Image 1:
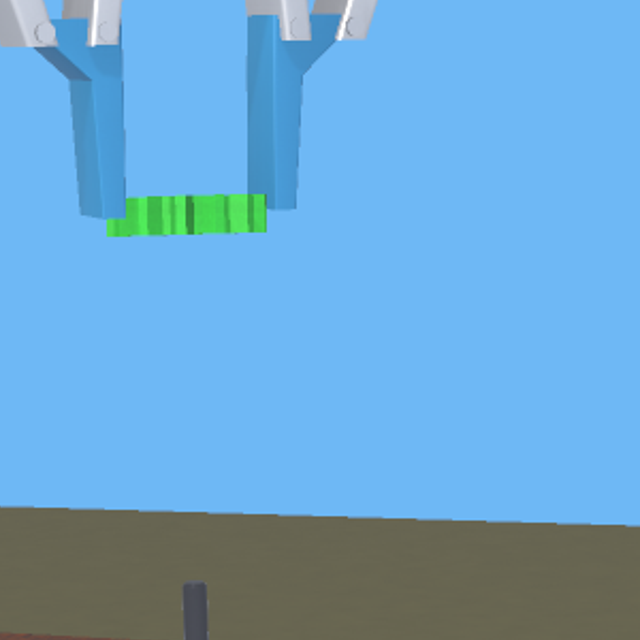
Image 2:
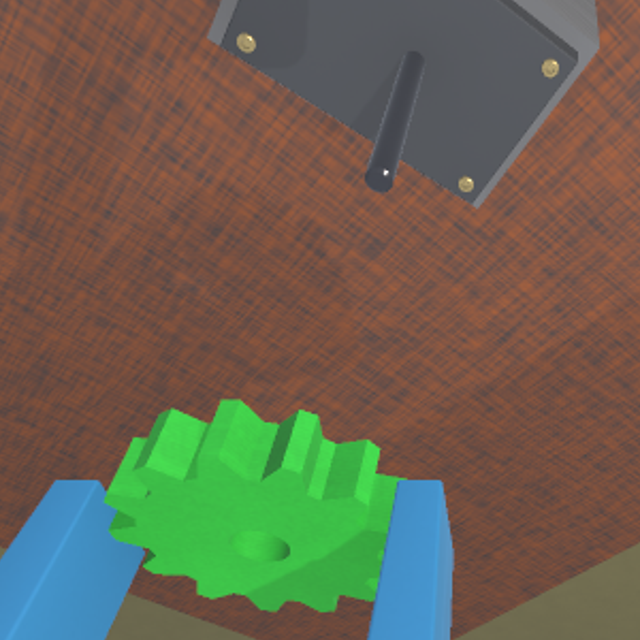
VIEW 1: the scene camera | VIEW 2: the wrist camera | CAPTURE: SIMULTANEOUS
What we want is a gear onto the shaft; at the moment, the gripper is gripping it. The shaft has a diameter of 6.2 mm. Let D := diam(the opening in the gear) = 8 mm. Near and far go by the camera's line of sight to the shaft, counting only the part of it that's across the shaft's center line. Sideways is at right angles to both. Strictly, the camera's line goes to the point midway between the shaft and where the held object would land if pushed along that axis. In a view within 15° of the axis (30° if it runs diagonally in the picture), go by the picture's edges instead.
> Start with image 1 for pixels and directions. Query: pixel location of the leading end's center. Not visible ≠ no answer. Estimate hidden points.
(187, 234)

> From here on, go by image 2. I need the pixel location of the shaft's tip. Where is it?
(378, 182)

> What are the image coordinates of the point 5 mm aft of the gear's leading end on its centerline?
(268, 521)

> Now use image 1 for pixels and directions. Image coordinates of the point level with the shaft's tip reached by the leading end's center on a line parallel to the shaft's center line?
(199, 581)

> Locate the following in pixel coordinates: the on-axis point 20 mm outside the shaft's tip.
(191, 502)

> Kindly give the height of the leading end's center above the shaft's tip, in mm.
85.6 mm

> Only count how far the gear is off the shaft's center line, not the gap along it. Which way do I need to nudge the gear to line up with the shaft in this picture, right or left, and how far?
Left, 1.2 mm

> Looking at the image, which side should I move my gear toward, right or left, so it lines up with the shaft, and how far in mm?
Left, 1.2 mm

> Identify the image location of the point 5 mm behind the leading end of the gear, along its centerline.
(186, 213)

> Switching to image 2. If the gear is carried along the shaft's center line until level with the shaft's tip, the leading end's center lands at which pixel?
(373, 179)

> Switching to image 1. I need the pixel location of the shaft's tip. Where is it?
(194, 581)

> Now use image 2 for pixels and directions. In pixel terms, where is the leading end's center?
(277, 491)

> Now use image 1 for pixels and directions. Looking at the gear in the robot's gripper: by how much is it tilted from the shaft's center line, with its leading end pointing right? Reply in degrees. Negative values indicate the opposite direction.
-0.4

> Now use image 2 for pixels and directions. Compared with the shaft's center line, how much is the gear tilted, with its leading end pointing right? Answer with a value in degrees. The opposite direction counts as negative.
0.3
